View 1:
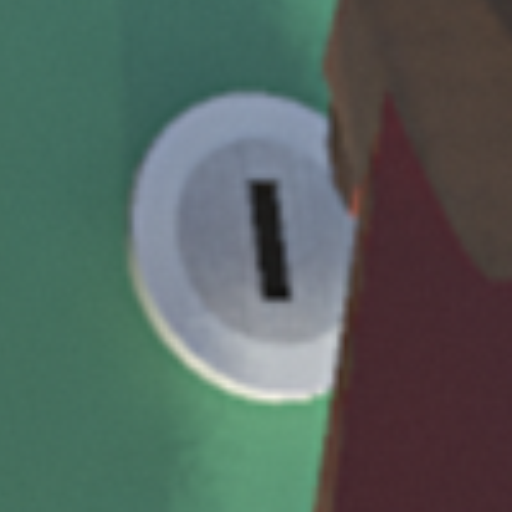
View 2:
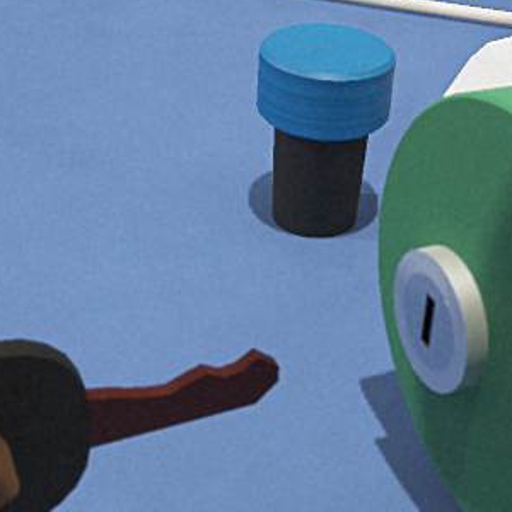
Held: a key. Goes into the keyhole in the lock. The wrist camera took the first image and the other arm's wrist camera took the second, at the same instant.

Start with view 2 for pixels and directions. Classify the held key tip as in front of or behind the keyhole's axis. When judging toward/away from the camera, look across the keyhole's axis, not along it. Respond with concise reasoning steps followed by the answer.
View 2: tip at [276, 369], keyhole at [428, 321]
View 1: tip at [344, 164], keyhole at [269, 239]
Let g be the gap along the axis, d the offset away from view 2's camera, and s the offset downward in view 2
s ≈ 1.2 mm
In view 2 it looks 20.8 mm out along the axis: 0.89 g + 0.46 d = 20.8
In view 1 it looks 6.8 mm out along the axis: 0.27 g + 0.93 d - 0.24 s = 6.8
Solving: g = 22.9 mm, d = 1.0 mm
Final answer: behind
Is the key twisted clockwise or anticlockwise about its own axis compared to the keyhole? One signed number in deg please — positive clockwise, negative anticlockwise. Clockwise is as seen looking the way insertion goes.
-2
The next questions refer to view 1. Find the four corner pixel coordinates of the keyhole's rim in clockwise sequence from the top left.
[246, 179], [277, 180], [292, 301], [260, 300]
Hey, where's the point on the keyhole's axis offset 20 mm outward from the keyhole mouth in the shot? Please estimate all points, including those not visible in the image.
[338, 197]
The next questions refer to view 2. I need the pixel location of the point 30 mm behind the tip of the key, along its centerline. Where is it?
[38, 429]
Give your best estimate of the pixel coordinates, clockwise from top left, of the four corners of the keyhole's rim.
[427, 292], [435, 302], [428, 349], [420, 339]
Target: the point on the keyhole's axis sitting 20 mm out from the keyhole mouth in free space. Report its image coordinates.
[296, 354]
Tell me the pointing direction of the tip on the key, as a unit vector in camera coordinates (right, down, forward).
[0.88, -0.12, 0.47]
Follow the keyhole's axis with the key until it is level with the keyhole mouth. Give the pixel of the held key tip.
[427, 330]
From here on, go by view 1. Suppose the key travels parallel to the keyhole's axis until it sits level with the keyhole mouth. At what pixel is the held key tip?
[264, 217]
